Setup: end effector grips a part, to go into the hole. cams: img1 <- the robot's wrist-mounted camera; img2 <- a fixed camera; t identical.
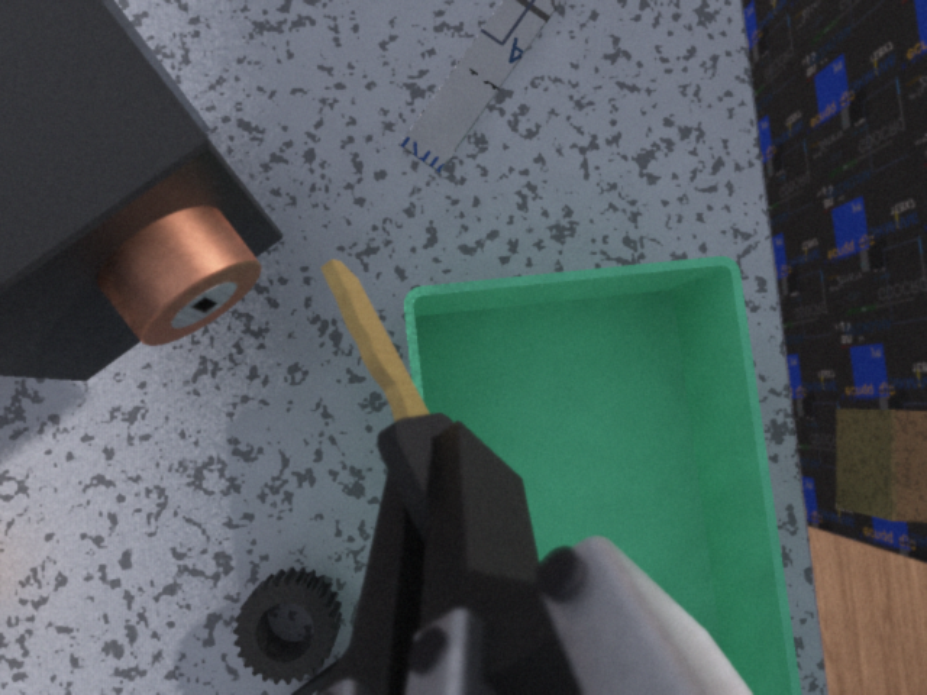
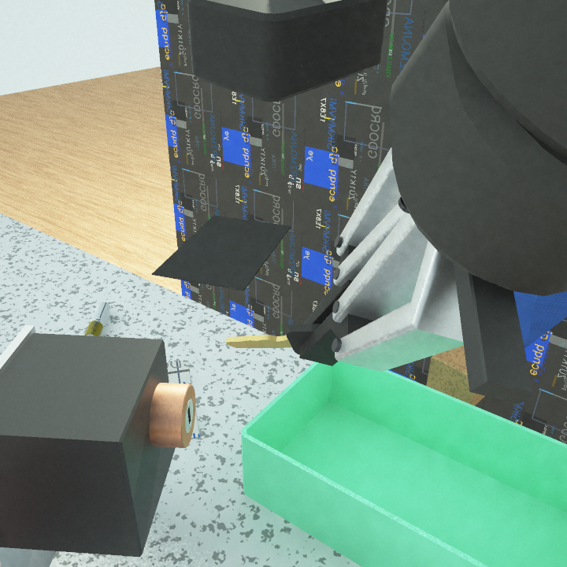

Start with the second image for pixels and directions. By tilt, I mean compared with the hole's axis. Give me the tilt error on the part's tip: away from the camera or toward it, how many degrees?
Away from the camera, 15°
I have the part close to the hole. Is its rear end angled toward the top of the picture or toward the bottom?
Top
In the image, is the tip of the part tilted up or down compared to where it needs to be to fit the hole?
down
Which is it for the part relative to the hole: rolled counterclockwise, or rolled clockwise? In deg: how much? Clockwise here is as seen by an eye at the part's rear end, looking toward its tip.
25° counterclockwise
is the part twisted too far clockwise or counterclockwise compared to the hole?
counterclockwise
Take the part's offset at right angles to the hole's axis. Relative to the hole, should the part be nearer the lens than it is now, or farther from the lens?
Nearer
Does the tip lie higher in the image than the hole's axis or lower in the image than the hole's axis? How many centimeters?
3.18 cm higher
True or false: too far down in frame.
False
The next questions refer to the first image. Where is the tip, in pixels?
x=330, y=264
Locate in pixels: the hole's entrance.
x=204, y=305
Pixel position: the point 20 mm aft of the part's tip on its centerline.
x=386, y=372
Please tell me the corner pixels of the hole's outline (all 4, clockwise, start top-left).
x=190, y=307, x=204, y=296, x=218, y=303, x=204, y=313
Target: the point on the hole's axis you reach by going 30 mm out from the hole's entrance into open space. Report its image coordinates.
x=301, y=431
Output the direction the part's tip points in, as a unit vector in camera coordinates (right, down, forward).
[-0.47, -0.85, 0.23]
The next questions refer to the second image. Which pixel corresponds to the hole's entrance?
x=189, y=415
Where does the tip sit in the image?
x=227, y=341
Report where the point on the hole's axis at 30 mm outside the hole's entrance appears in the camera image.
x=261, y=419
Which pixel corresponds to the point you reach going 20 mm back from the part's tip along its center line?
x=271, y=340
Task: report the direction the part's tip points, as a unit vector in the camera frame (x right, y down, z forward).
[-0.95, 0.04, 0.29]
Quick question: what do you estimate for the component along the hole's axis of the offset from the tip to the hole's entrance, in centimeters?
1.32
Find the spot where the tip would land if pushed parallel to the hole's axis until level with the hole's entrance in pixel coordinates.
x=196, y=339
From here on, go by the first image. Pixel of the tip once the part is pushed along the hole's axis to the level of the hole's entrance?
x=279, y=199
